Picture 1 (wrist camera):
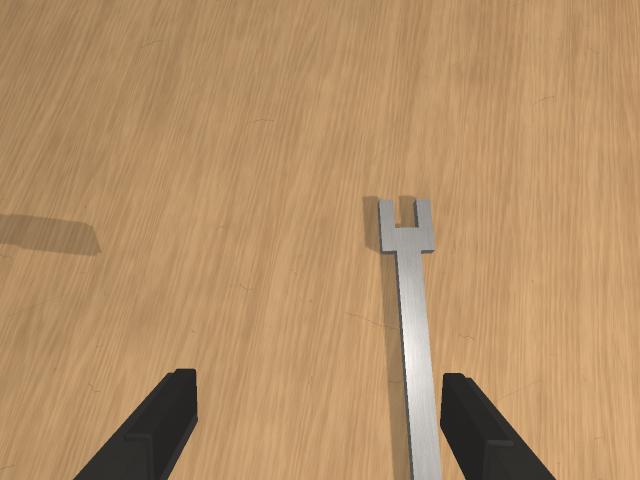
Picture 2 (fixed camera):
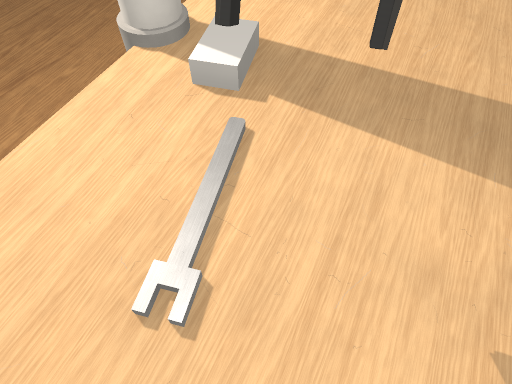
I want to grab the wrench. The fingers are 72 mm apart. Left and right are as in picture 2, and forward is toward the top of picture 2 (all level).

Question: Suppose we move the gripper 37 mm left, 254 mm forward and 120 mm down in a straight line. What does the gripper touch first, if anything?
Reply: Nothing
